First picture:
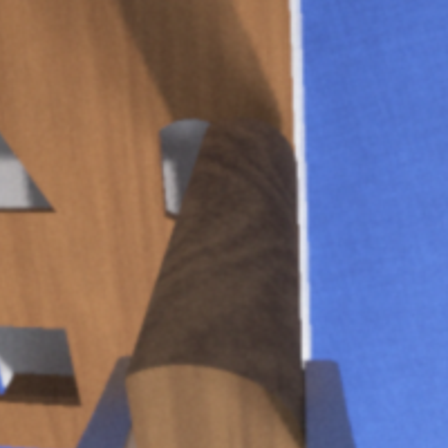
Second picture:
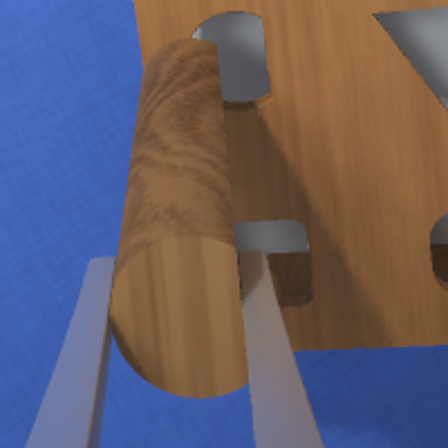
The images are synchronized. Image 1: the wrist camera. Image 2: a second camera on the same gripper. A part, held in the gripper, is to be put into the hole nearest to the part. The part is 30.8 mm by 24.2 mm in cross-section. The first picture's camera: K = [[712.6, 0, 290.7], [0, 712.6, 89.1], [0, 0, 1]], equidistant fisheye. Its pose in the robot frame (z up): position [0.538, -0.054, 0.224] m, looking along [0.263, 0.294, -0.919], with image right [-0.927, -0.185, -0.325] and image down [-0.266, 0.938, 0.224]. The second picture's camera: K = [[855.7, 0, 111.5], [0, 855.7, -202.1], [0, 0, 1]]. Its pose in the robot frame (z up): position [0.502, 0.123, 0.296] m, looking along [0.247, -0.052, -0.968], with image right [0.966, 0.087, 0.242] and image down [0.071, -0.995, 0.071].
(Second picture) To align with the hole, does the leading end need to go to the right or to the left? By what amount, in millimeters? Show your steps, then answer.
Leading end at (191, 88), hole at (237, 61)
Gap along the axis ≈ 8.5 mm
Pushed straight in, it lands at (192, 75)
Its miss has a component of 45.1 px to the left
Scale that way ≈ 3.25 px/mm
Offset = 45.1 / 3.25 = 13.9 mm
Answer: right, 13.9 mm
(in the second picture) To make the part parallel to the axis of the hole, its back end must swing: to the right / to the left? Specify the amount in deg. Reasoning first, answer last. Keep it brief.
Leading end at (191, 88)
50 mm back along its center line: (192, 170)
If it were straight, that would be at (187, 181)
The difference has a component of 5.1 px to the right
At about 4.12 px/mm, that's 5.1 / 4.12 = 1.2 mm
Its back end leans asin(1.2 / 50) = 1° that way, so its leading end points to the left
Answer: left, 1°
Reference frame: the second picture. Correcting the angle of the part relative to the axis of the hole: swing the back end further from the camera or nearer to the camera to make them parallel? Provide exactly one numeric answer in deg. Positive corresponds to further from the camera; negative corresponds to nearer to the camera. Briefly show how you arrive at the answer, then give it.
If it were straight, the part would be seen about 26° from end-on
It's seen about 22° from end-on
Its back end leans 26 - 22 = 4° nearer to the camera, so its leading end points further from the camera
Answer: 4
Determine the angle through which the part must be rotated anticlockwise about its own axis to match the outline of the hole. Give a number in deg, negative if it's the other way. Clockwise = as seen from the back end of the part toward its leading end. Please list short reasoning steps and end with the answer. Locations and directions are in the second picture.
Across its leading end, its midline runs from (151, 90) to (231, 85)
Matched to the hole, that would run from (152, 91) to (231, 84)
So it's rolled about 2° clockwise
Answer: 2
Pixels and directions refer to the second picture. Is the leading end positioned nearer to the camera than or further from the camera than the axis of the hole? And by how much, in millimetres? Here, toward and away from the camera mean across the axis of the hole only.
further, 4.9 mm
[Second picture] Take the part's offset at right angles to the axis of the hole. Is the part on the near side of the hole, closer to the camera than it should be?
No
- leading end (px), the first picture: (241, 170)
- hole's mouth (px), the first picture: (192, 173)
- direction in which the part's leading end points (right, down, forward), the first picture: [0.00, -0.28, 0.96]
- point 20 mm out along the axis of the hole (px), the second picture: (239, 91)
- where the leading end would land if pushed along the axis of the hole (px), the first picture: (242, 160)
